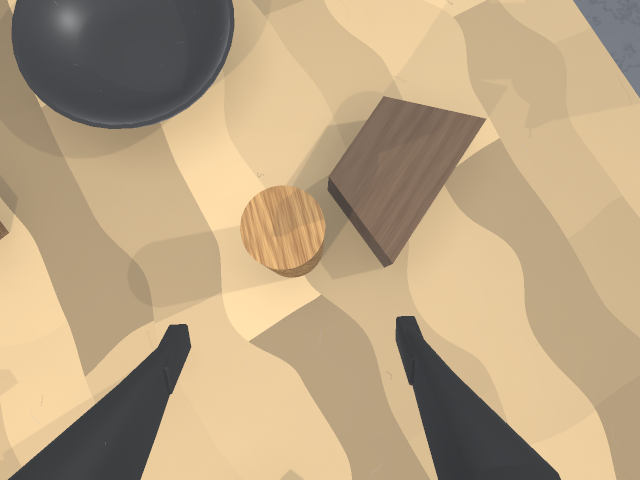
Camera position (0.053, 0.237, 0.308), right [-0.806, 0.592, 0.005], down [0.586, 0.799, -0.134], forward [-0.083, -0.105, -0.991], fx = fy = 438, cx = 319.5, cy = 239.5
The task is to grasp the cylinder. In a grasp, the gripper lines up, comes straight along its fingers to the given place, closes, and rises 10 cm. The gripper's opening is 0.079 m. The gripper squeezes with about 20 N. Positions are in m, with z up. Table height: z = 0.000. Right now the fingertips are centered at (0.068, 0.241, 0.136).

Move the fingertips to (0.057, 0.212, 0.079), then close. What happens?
It slips out as the fingers close.

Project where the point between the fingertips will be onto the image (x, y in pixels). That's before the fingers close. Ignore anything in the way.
(282, 265)

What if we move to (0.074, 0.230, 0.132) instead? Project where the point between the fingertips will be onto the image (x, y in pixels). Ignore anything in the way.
(262, 317)

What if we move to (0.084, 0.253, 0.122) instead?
(280, 377)

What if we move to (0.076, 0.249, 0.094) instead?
(293, 349)

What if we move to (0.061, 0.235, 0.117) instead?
(300, 307)

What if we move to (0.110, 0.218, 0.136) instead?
(165, 348)

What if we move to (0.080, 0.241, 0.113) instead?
(272, 345)

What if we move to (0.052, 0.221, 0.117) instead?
(295, 268)
